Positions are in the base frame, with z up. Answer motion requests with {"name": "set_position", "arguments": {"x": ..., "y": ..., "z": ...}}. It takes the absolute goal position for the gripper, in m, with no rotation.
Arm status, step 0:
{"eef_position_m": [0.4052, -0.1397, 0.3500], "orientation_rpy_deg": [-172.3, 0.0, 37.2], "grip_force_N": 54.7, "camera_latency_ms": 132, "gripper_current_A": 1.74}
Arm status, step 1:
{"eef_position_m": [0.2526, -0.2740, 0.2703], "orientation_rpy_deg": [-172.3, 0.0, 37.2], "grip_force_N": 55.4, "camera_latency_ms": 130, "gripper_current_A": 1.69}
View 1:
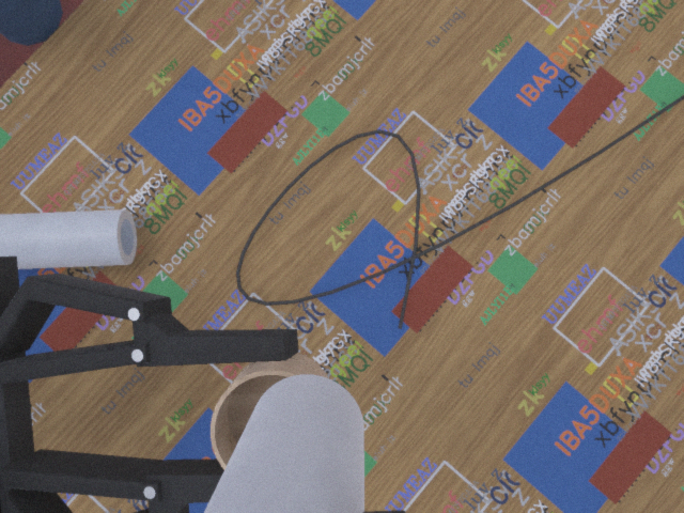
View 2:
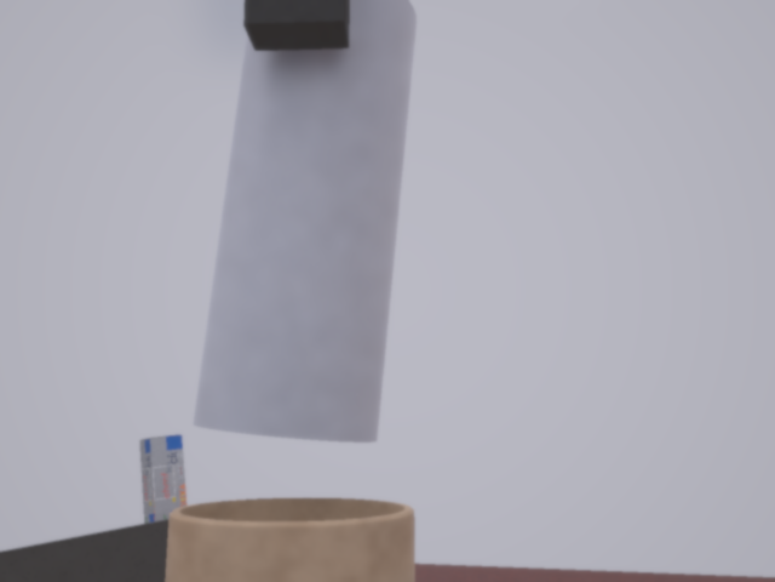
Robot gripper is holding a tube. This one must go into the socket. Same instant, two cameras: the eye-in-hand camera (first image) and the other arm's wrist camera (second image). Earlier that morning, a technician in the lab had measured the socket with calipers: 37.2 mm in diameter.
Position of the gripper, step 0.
[0.4052, -0.1397, 0.3500]
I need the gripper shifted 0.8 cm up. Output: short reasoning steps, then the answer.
Now at [0.2526, -0.2740, 0.2703]
Move by [0.0000, 0.0000, 0.0080]
x: 0.2526 + 0.0000 = 0.2526
y: -0.2740 + 0.0000 = -0.2740
z: 0.2703 + 0.0080 = 0.2783
So: {"name": "set_position", "arguments": {"x": 0.2526, "y": -0.2740, "z": 0.2783}}
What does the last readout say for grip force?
55.4 N
